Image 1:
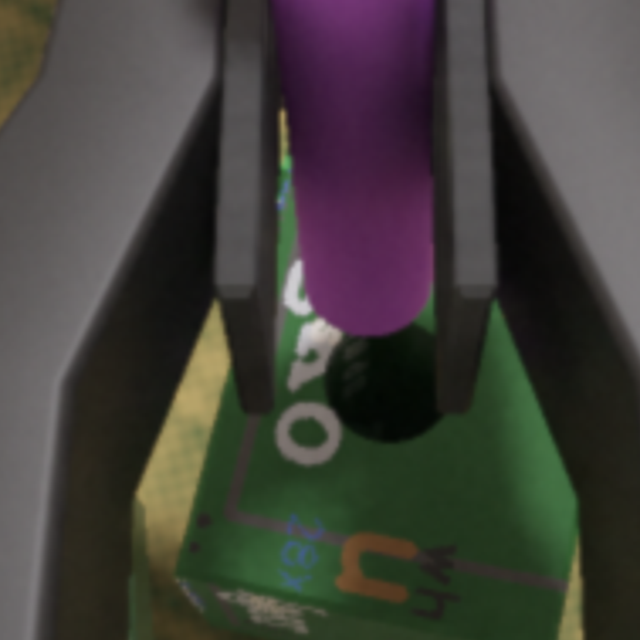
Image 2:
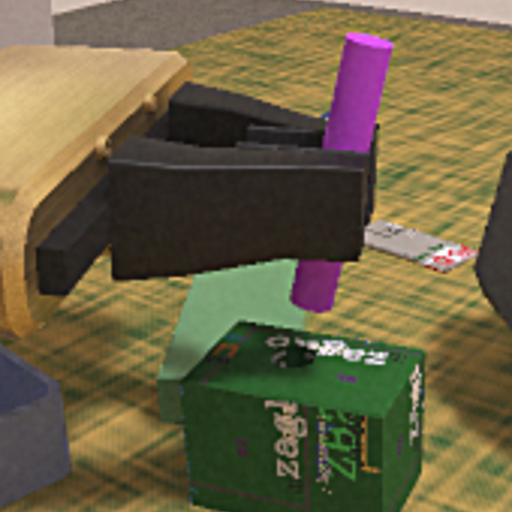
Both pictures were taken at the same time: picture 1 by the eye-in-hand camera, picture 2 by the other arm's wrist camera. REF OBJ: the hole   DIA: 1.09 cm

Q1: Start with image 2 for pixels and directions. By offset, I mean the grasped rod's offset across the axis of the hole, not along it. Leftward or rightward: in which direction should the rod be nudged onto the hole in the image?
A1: Leftward
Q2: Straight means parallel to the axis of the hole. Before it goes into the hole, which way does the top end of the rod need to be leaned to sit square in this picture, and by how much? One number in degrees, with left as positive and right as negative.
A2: 13°
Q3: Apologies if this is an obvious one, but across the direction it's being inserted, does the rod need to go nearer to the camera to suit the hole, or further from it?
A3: nearer
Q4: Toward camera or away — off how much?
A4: 1.1 mm away from the camera.
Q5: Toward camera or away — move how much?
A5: 1.1 mm toward the camera.
